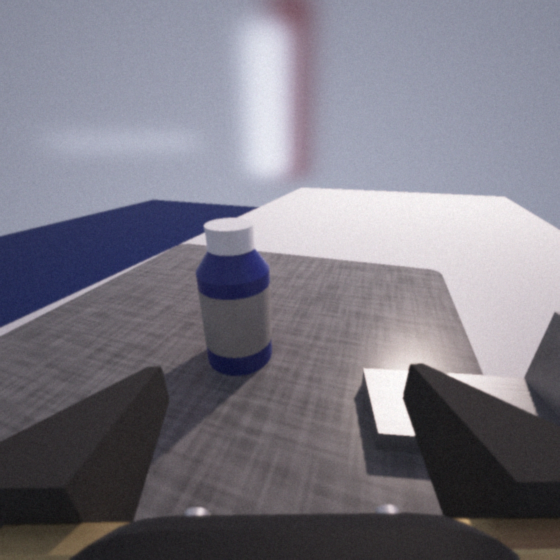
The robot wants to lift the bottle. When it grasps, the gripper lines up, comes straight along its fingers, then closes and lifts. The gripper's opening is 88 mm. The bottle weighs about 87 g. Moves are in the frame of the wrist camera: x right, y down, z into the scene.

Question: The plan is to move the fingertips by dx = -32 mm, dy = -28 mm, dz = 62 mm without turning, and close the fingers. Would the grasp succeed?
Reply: No

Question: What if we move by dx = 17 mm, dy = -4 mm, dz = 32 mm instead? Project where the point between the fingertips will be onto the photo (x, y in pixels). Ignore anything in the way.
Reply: [320, 349]

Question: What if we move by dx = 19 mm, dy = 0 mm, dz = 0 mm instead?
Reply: [338, 381]

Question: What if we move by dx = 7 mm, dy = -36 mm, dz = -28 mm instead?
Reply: [314, 283]

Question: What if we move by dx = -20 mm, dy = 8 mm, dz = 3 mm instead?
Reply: [232, 400]

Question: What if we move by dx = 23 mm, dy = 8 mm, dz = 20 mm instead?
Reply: [338, 383]

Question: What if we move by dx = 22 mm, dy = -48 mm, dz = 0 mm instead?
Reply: [346, 251]

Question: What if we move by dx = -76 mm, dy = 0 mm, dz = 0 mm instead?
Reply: [79, 381]
